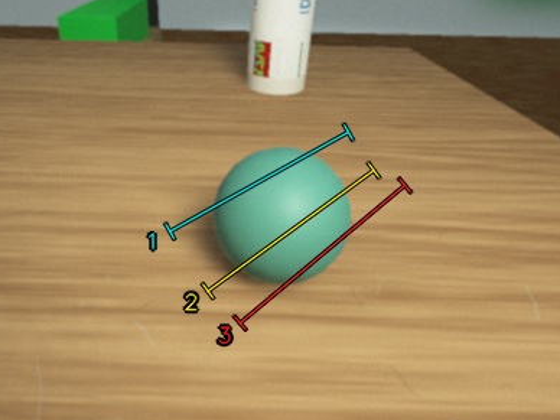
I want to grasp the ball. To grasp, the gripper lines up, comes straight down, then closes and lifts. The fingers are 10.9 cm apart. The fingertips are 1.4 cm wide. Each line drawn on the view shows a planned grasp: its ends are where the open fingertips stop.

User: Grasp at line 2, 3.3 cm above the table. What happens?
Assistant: It's held firmly, and lifts cleanly.
